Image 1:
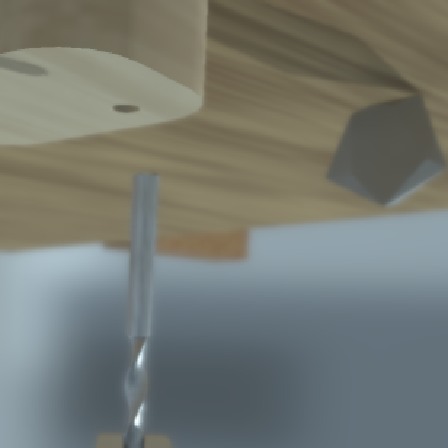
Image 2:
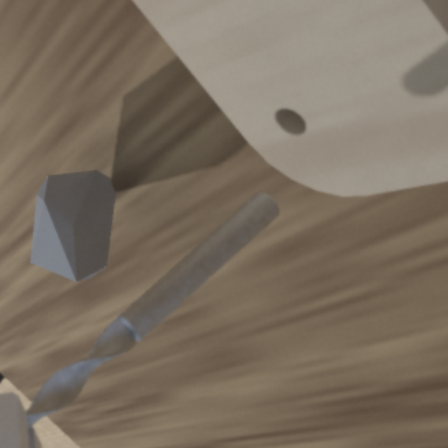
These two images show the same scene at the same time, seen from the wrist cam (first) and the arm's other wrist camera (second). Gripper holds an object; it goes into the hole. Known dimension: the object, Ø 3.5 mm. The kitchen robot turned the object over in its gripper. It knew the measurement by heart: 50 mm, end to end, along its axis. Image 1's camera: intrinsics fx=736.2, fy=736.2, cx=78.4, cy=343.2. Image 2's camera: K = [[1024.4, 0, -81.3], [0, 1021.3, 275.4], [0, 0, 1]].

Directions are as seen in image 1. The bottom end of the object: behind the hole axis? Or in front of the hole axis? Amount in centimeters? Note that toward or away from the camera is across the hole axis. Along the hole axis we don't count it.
in front, 0.27 cm
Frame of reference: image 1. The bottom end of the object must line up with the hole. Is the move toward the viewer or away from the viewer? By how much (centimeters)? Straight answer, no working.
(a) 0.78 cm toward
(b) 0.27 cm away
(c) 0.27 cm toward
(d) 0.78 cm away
b
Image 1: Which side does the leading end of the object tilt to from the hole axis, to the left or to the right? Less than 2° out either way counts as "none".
none
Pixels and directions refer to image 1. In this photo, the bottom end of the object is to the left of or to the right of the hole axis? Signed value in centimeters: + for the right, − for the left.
0.32
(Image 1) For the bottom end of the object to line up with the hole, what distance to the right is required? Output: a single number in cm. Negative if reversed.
-0.32
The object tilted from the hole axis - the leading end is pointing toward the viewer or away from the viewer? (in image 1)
toward
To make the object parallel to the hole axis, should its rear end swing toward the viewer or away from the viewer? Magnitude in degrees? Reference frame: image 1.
toward, 9°
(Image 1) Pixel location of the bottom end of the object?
(146, 172)
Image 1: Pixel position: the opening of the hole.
(125, 108)
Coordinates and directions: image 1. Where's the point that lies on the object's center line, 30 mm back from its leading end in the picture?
(135, 390)
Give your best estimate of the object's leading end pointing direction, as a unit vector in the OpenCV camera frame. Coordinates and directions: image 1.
[0.03, -0.98, -0.18]
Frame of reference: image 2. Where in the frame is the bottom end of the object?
(269, 202)
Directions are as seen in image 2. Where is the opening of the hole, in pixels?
(290, 122)
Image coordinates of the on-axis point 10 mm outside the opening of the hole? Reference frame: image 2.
(240, 180)
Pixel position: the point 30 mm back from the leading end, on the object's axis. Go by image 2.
(75, 376)
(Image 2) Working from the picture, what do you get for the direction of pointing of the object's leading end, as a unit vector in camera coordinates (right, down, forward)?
[0.75, -0.63, 0.20]
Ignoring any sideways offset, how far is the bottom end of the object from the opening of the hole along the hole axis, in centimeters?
0.92 cm
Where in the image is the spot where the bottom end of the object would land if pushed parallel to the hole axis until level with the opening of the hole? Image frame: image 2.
(313, 148)
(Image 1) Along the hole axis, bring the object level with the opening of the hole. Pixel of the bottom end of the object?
(148, 103)
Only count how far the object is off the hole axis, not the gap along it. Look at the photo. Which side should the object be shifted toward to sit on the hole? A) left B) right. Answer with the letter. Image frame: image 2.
A
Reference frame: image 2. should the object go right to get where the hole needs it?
no
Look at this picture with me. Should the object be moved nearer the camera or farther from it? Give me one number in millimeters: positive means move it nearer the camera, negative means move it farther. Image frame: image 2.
+1.4 mm
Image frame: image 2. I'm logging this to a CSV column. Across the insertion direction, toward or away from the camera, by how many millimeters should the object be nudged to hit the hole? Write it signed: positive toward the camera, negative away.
1.4
